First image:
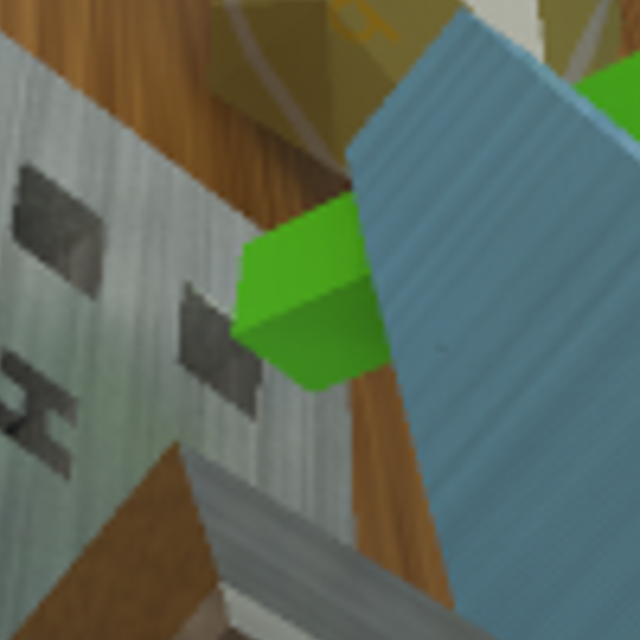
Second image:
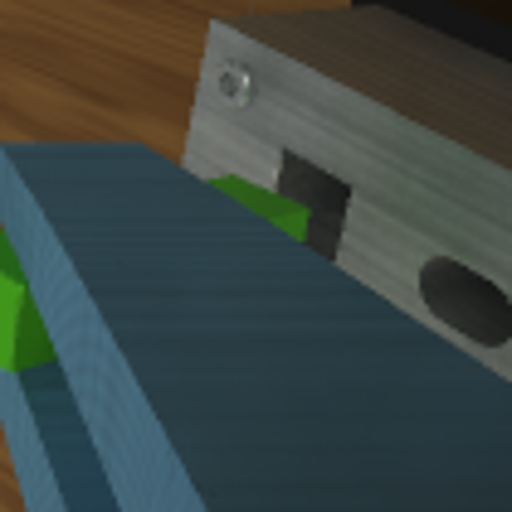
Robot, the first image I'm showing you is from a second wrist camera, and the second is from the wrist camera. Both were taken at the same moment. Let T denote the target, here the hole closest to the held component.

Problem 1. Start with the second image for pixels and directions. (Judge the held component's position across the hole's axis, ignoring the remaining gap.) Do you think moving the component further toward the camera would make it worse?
Yes

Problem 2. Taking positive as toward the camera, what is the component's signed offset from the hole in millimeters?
+1 mm

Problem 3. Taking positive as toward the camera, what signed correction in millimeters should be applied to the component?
-1 mm

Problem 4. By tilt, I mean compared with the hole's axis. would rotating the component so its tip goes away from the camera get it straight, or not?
no

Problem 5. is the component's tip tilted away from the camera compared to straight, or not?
yes

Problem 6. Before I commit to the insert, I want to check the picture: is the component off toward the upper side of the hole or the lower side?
It's off toward the lower side in the picture.

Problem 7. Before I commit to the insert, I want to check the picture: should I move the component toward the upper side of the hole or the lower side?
Move it toward the upper side in the picture.

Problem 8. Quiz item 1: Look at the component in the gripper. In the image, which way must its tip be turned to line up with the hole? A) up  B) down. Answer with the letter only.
B

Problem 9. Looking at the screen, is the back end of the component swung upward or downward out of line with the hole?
downward

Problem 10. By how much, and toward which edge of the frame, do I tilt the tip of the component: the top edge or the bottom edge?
5° toward the bottom edge
